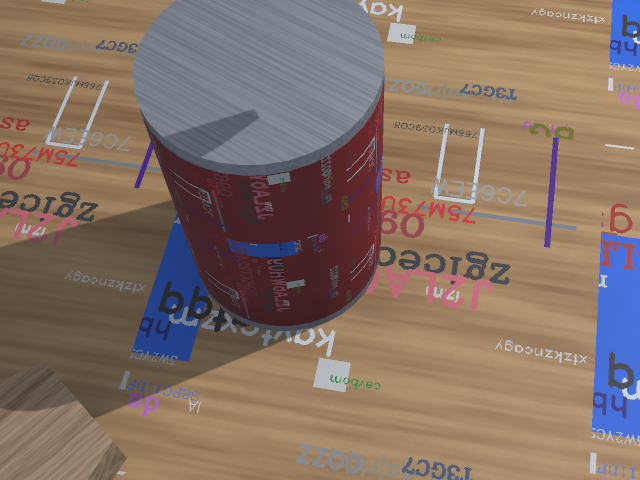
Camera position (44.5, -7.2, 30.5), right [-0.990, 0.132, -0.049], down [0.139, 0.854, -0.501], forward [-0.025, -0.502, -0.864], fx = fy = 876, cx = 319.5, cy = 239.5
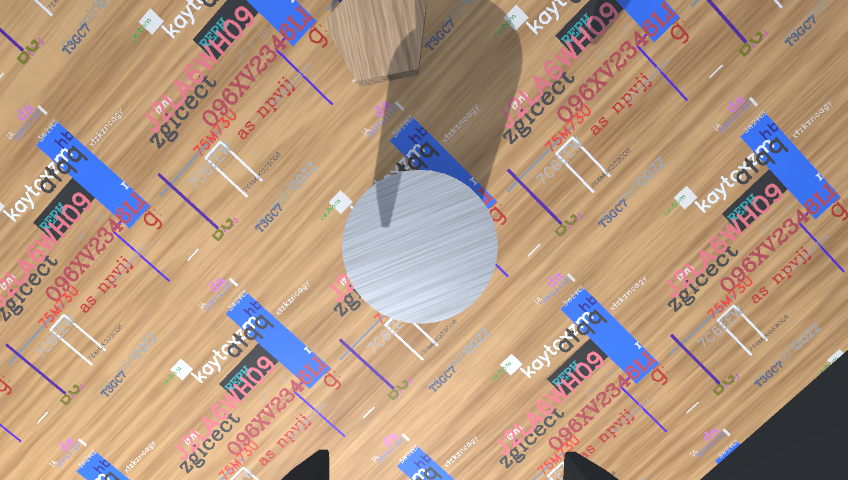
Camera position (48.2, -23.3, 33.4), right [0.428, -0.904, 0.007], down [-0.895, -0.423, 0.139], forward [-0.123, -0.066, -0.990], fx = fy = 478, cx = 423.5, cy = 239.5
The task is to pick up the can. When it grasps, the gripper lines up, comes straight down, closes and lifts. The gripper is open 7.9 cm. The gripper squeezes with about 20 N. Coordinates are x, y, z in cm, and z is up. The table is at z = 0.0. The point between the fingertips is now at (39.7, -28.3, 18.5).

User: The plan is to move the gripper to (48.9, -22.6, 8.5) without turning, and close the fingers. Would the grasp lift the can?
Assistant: No

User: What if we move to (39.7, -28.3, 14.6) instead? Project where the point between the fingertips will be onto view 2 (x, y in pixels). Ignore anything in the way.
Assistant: (441, 408)

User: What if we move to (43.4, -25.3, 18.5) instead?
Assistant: (413, 335)

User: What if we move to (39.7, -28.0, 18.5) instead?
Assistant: (439, 462)

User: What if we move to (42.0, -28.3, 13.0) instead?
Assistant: (462, 346)

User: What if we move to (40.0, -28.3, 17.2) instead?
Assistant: (448, 436)

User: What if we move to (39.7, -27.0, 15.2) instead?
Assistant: (412, 402)
